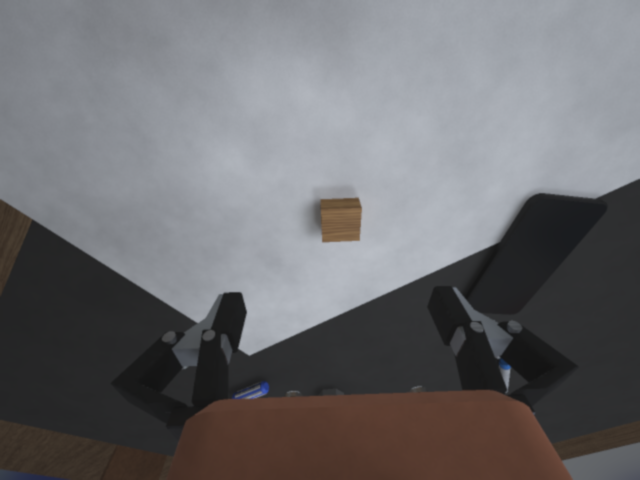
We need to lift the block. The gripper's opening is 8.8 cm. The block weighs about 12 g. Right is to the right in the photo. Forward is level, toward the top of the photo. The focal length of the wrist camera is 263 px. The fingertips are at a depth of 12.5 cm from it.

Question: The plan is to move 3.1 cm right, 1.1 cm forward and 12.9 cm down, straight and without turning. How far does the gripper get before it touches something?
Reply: About 12.7 cm
